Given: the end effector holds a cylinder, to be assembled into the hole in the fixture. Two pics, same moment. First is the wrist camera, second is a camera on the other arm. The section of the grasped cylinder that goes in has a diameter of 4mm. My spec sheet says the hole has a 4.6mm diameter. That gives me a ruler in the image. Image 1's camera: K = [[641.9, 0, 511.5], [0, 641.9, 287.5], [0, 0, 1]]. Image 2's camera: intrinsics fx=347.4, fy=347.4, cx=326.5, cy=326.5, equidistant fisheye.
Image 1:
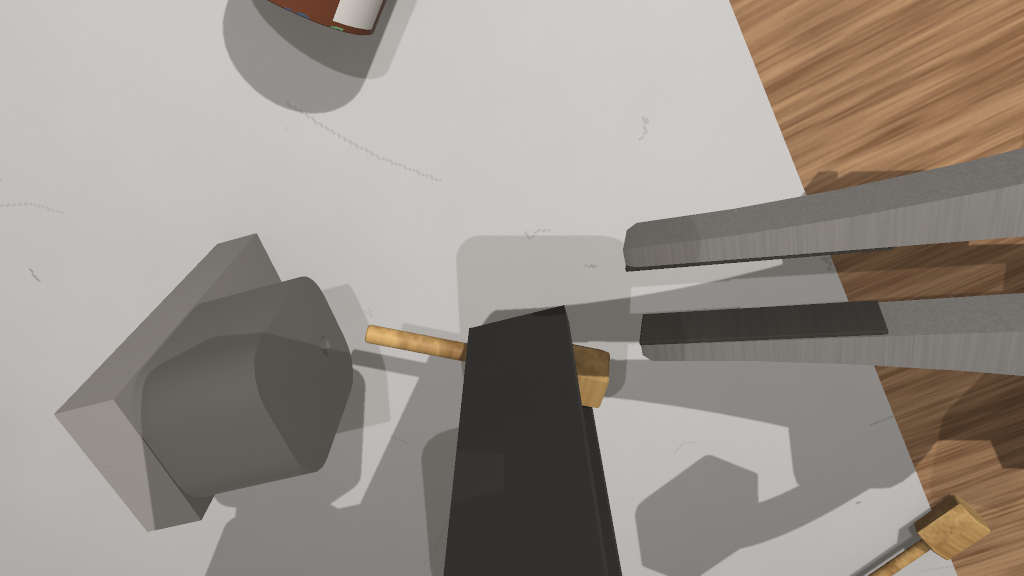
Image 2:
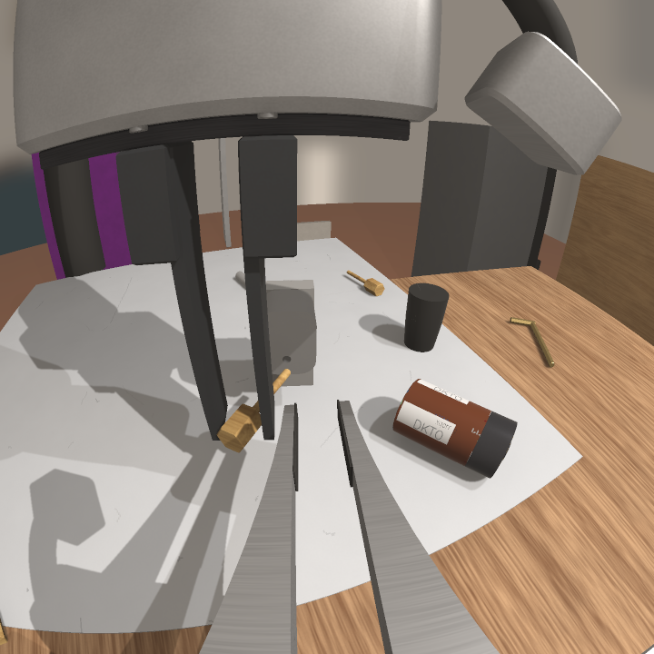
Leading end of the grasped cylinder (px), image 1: (366, 333)
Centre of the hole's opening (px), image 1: (325, 346)
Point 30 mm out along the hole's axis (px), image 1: (456, 313)
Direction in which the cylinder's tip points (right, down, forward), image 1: [-0.98, -0.20, -0.08]
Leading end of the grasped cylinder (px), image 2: (287, 371)
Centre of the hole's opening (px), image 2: (286, 359)
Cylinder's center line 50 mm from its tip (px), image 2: (232, 437)
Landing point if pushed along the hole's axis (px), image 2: (287, 359)
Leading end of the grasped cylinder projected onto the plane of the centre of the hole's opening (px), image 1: (324, 343)
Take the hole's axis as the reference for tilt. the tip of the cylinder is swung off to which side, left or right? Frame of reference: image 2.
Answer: right
